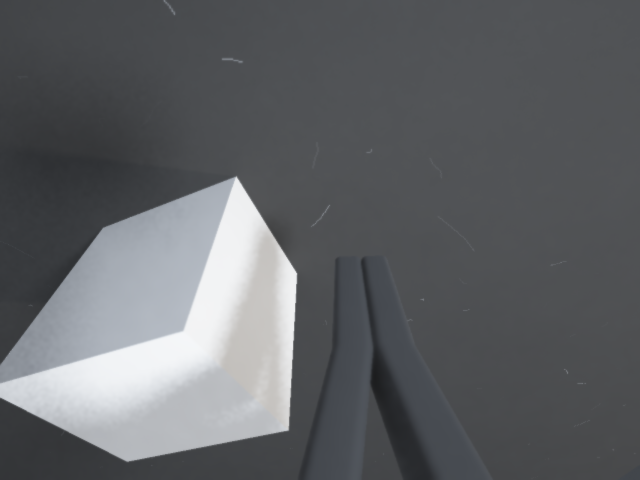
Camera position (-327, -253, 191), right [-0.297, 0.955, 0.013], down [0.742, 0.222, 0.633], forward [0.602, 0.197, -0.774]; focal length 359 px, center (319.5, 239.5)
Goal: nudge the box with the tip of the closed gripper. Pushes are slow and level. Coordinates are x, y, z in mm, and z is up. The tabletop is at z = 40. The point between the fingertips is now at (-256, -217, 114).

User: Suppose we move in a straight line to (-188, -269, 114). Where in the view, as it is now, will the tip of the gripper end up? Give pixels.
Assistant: (172, 371)

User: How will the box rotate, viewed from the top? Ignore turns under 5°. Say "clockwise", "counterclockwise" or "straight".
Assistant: straight

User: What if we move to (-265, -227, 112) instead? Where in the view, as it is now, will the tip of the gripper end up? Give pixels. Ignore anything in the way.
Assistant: (338, 247)

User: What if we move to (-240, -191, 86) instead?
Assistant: (399, 269)

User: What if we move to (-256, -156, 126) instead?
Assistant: (544, 343)

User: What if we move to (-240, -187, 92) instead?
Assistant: (409, 282)
